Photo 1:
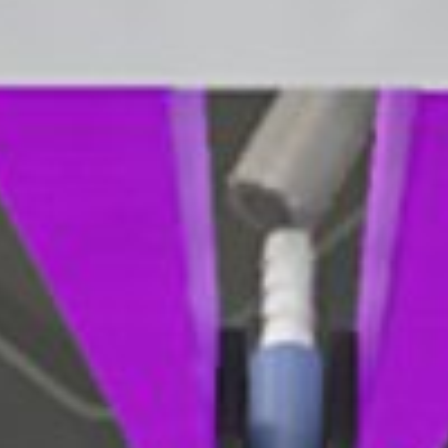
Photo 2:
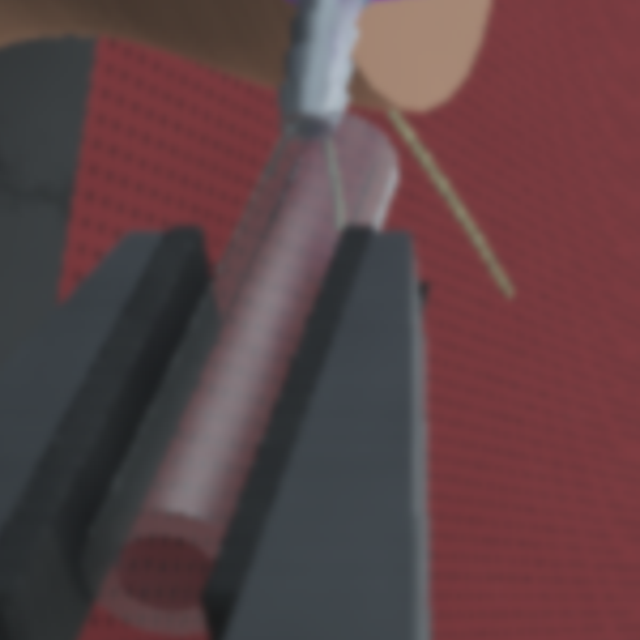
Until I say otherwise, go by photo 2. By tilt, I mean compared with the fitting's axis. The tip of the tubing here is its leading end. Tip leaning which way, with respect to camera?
Away from the camera.
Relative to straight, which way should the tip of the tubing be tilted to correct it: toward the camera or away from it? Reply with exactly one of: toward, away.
toward
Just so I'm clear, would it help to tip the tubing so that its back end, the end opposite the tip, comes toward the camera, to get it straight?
No
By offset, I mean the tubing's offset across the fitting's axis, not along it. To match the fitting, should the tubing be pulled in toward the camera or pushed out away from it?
Pulled in
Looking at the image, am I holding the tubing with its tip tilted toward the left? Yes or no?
No
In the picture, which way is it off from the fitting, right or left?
right
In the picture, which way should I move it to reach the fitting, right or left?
left
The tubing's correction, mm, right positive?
-3 mm
